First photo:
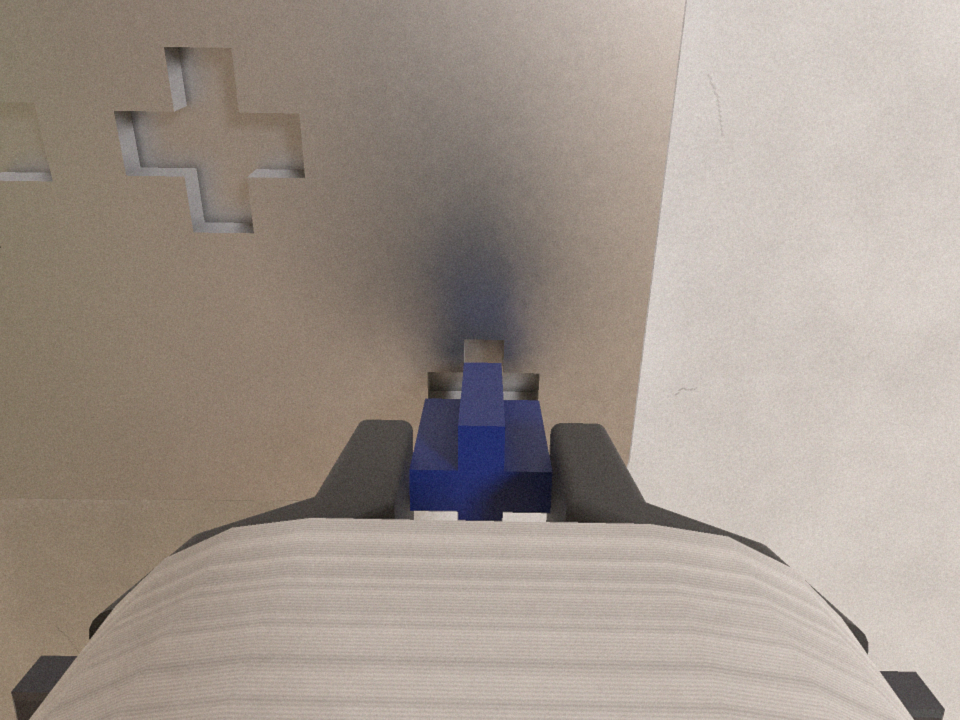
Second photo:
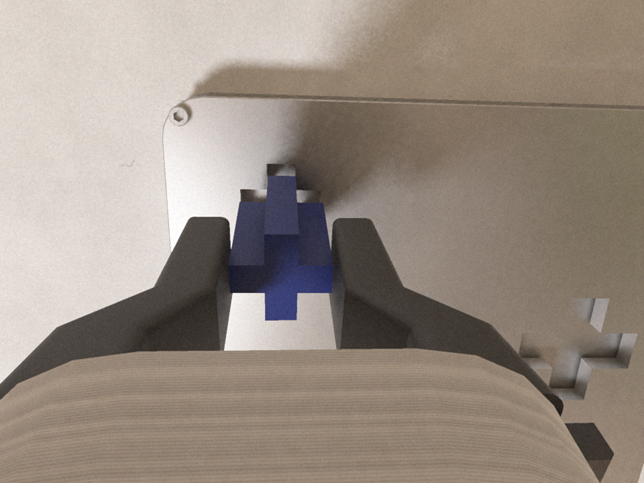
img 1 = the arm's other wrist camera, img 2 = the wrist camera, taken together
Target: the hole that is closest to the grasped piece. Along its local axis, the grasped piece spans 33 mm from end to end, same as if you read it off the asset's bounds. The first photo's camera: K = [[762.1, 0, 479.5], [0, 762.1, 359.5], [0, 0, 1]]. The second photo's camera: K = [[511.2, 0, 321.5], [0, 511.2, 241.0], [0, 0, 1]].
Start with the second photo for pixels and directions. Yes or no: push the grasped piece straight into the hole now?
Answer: No. Tilt the grasped piece's rear end 9.1° toward the viewer, pivoting on its leading end. Then push it straight in.
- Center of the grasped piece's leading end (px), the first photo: (481, 416)
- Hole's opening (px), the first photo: (483, 389)
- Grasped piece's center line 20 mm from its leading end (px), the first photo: (481, 457)
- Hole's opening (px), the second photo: (280, 203)
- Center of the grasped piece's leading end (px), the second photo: (281, 214)
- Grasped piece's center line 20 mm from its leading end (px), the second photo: (281, 250)
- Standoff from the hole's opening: 11.1 mm
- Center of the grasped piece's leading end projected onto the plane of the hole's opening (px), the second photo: (282, 203)
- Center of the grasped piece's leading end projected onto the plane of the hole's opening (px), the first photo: (481, 390)
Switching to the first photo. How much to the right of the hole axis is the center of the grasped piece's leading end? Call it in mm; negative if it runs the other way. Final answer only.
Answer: -0.4
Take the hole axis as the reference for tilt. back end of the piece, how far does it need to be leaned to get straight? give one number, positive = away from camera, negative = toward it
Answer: +9.2°
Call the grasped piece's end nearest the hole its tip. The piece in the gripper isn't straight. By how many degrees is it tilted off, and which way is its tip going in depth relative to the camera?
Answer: 9.2°, tip away from the camera
